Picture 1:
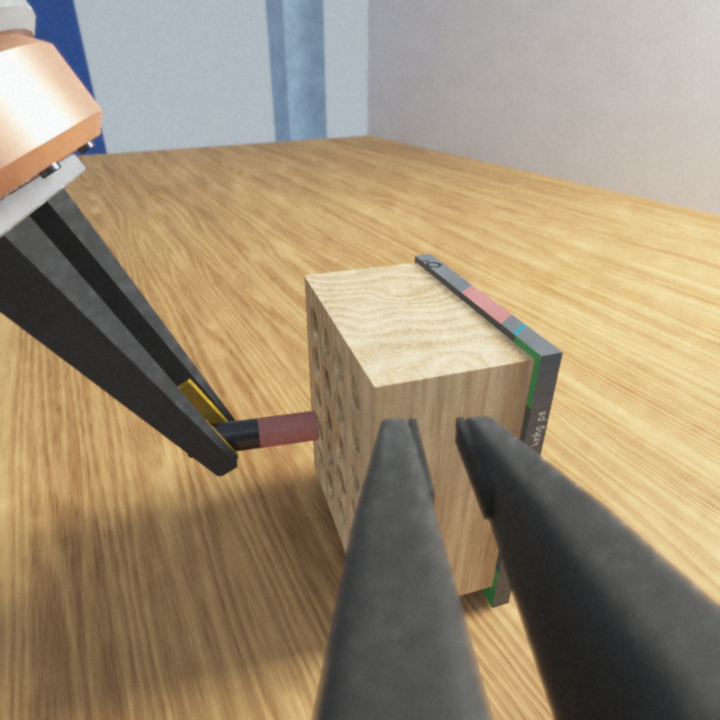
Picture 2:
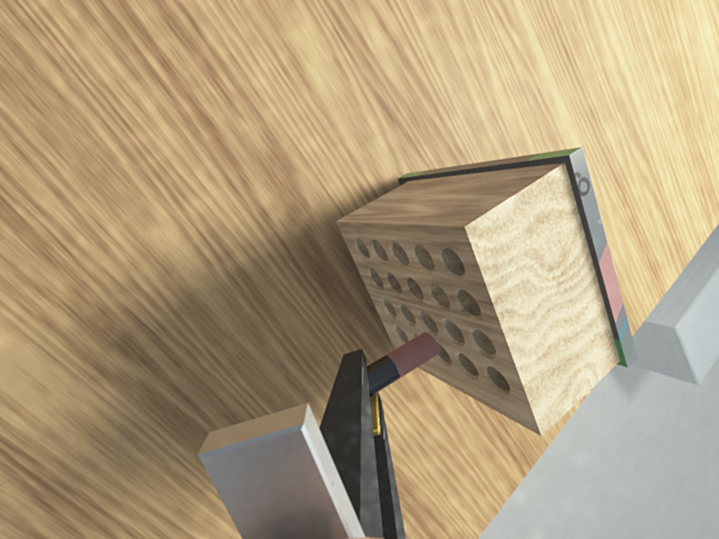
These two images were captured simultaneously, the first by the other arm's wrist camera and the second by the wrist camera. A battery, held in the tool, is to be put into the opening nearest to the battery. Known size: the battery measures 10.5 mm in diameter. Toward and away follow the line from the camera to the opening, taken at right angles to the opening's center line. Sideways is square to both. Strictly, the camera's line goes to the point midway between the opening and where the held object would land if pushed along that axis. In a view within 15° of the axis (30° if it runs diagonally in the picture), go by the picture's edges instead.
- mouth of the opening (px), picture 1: (338, 408)
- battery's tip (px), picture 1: (316, 425)
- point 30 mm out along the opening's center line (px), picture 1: (253, 423)
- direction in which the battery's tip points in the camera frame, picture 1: [0.98, -0.11, 0.18]
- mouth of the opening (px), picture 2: (452, 332)
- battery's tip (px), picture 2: (431, 343)
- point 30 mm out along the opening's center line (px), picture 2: (395, 375)
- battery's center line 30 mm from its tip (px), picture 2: (370, 380)
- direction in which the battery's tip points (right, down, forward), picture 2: [0.84, -0.40, 0.38]
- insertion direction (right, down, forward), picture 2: [0.80, -0.48, 0.36]
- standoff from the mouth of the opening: 8.5 mm
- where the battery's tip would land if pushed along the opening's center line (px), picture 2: (446, 331)
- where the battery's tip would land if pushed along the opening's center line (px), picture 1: (340, 420)
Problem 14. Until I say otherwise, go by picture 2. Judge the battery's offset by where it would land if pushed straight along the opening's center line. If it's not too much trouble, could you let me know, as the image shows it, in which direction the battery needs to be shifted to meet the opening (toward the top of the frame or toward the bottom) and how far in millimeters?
Toward the bottom of the frame, 1.6 mm
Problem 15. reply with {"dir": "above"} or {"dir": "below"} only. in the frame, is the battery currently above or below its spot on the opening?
{"dir": "above"}
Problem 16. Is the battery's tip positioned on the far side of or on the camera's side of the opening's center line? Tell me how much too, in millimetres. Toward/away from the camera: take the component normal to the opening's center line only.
far side, 4.6 mm
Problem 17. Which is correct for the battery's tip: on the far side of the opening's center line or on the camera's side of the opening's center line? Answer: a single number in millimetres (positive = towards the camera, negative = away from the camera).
-4.6
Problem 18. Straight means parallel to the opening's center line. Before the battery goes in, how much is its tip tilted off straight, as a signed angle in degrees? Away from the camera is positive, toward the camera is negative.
+3°
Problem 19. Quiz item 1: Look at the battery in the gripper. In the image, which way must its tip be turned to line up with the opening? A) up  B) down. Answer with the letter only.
A
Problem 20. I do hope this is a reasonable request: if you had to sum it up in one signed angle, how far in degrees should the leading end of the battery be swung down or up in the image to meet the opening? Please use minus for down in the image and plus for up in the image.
+5°
